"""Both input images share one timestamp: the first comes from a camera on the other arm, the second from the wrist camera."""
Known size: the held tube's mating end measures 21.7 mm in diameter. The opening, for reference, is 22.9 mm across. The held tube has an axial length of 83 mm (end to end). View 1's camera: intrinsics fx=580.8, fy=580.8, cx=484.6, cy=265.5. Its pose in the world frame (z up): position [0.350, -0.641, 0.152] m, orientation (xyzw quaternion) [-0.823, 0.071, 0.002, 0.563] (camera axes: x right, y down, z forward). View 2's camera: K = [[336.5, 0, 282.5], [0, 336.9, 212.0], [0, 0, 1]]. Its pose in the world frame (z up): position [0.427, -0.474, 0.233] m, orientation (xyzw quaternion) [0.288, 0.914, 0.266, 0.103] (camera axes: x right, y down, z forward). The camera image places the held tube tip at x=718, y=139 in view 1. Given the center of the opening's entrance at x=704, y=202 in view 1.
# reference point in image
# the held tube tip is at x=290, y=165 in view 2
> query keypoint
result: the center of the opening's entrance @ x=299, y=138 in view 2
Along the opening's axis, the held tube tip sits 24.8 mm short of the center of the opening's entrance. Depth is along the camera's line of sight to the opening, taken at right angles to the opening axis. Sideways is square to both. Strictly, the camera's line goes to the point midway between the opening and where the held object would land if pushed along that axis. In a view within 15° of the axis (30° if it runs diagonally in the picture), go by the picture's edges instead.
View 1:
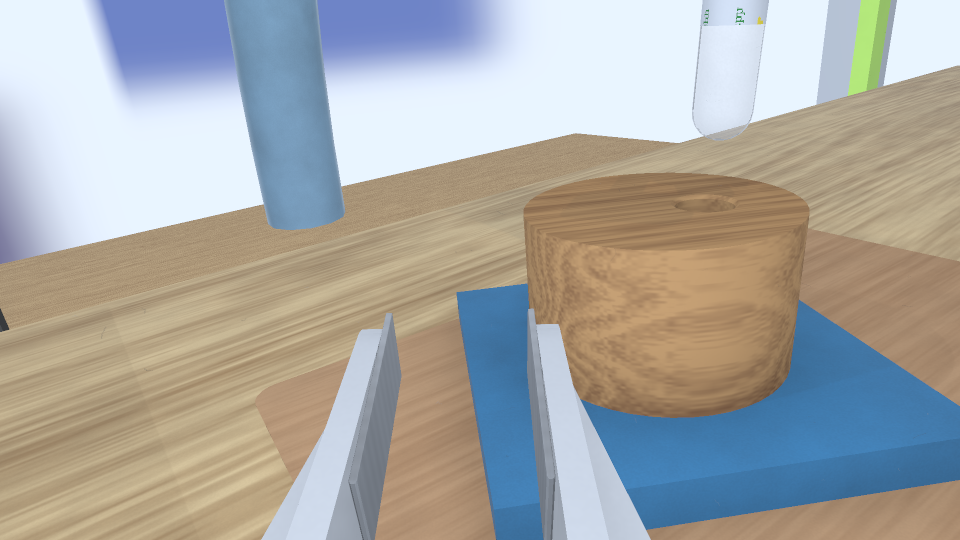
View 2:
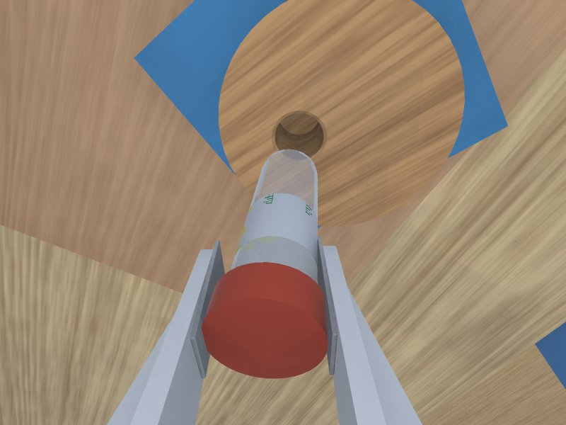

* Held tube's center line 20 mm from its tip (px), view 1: x=725, y=85
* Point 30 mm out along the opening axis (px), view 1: x=709, y=126
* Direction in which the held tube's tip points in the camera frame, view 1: [0.03, 0.92, 0.38]
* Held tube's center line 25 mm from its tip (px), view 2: x=286, y=197
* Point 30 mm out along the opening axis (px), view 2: x=299, y=166
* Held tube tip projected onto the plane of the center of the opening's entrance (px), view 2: x=291, y=143
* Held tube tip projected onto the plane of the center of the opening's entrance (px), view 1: x=714, y=201

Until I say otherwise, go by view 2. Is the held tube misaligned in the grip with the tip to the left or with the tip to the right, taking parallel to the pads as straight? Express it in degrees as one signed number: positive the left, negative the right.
-5

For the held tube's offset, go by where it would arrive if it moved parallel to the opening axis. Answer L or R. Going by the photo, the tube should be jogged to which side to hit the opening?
R

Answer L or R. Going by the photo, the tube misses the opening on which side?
L

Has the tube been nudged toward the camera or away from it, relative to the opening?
Away from it

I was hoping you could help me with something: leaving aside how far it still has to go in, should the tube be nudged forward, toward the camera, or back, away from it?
forward

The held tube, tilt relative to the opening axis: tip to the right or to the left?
Right
